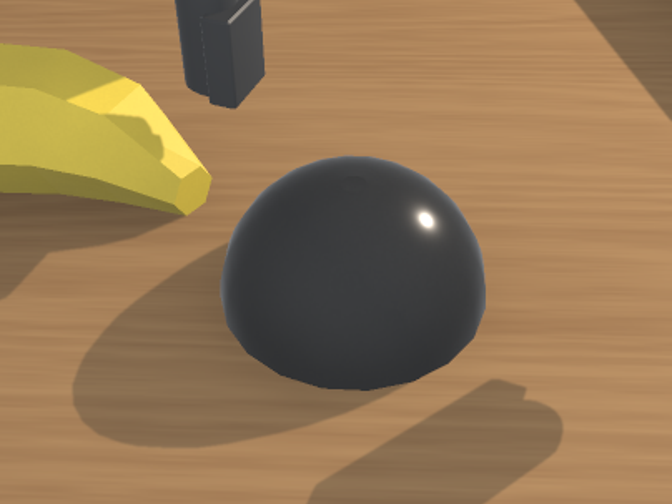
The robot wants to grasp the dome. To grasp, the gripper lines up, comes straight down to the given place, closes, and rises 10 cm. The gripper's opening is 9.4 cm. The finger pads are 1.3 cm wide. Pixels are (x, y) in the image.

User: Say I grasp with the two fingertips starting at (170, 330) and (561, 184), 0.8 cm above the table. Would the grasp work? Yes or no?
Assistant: Yes
